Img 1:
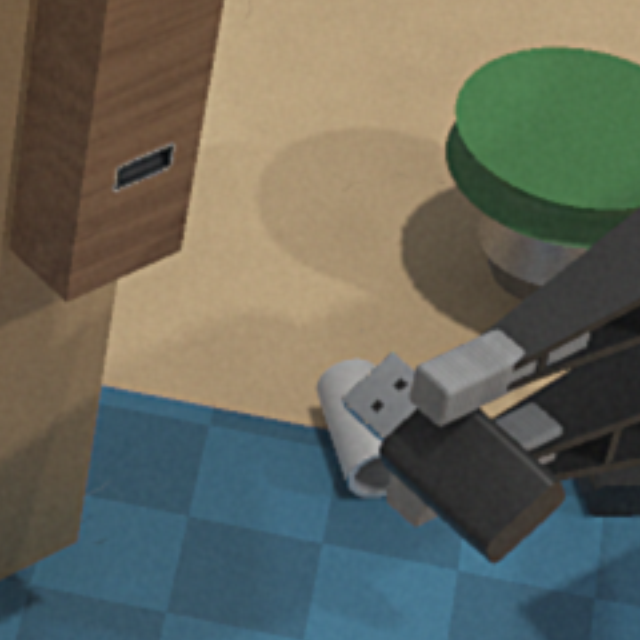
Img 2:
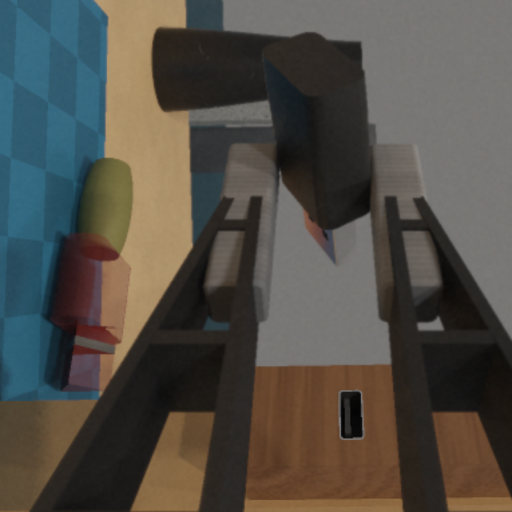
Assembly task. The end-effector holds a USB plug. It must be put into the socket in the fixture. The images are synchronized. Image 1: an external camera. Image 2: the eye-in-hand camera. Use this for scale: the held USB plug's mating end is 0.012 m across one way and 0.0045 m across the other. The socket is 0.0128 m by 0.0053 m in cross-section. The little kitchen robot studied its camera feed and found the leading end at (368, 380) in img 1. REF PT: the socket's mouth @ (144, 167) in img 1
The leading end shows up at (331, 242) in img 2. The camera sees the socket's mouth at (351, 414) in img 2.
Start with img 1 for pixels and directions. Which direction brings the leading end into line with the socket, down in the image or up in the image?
up
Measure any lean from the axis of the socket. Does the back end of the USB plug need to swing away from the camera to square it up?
No
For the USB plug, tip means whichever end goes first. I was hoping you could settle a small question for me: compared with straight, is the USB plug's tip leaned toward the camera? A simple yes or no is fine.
Yes
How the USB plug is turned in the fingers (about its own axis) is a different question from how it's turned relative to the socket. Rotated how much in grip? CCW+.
+30°
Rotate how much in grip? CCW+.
-30°
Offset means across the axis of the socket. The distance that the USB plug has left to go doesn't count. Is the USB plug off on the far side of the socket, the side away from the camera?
Yes
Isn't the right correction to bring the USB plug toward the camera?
Yes
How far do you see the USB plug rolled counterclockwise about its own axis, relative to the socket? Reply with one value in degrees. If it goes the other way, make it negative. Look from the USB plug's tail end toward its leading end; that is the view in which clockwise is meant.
30
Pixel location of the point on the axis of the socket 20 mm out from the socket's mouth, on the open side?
(214, 229)
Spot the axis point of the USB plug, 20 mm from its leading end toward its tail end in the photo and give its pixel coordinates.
(449, 453)
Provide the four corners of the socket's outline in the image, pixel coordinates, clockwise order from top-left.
(117, 167), (173, 143), (169, 166), (114, 190)
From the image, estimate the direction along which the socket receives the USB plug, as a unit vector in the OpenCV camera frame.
[-0.56, -0.64, 0.53]
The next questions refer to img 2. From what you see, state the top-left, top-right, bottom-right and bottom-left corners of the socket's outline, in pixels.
(339, 391), (360, 391), (362, 438), (341, 438)
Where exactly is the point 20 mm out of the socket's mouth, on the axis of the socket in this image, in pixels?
(351, 367)
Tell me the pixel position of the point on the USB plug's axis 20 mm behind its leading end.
(322, 159)
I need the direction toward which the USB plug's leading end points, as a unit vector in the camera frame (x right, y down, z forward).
[0.08, 0.73, 0.68]
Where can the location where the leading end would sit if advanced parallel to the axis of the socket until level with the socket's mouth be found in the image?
(335, 418)
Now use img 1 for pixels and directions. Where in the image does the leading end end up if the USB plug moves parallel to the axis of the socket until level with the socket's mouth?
(146, 181)
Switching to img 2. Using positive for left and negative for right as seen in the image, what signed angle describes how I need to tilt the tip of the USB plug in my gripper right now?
3°
